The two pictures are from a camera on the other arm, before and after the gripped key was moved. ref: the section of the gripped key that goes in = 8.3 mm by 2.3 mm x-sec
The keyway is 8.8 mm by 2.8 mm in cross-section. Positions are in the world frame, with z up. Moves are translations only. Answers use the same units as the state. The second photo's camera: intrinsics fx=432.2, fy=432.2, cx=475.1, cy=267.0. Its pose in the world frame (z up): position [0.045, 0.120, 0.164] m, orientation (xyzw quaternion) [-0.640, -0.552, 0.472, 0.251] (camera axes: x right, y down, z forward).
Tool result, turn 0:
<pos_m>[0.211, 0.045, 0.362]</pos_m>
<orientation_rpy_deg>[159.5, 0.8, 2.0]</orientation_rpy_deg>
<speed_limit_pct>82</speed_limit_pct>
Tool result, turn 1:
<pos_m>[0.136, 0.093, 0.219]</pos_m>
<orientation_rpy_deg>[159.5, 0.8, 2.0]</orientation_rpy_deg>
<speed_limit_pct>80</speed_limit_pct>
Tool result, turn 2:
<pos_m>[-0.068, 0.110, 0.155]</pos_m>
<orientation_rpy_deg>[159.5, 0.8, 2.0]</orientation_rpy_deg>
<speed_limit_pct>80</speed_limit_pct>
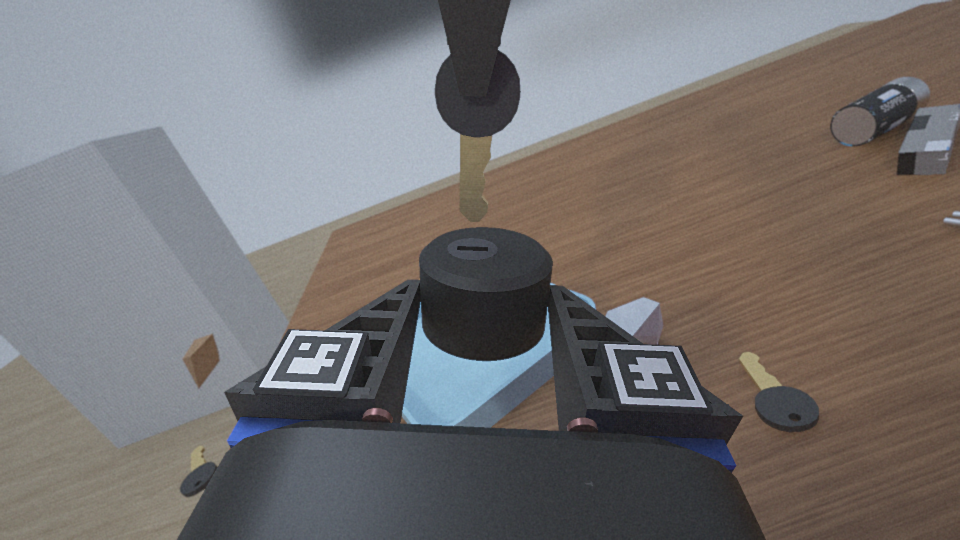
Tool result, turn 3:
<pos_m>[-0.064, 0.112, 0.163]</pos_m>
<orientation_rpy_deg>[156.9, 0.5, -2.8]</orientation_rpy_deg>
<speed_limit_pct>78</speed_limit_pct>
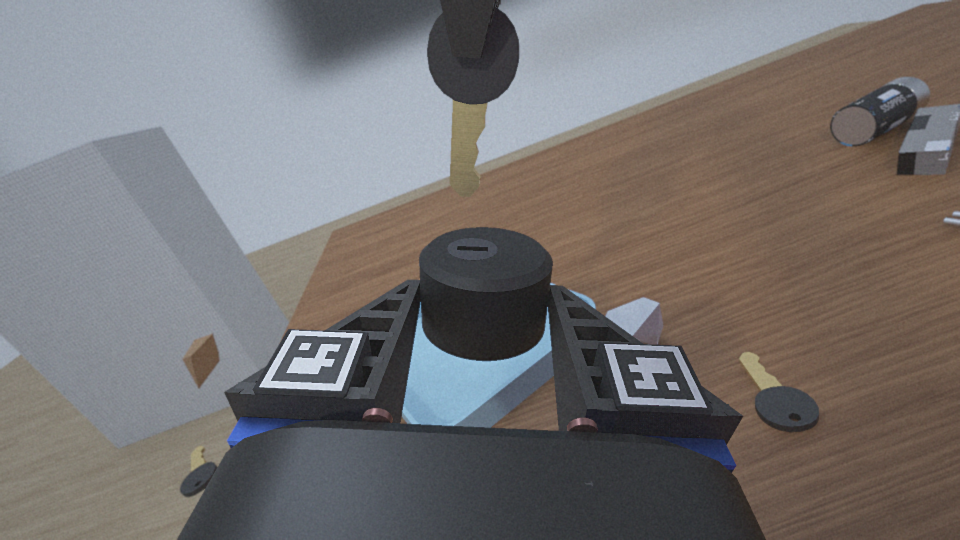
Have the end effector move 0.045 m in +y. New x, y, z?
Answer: [-0.064, 0.157, 0.163]
